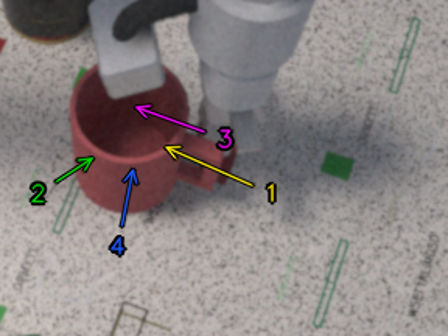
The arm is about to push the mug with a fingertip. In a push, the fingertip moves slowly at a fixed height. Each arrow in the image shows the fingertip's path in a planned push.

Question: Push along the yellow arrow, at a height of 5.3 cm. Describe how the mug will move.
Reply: It slides along with almost no turn.
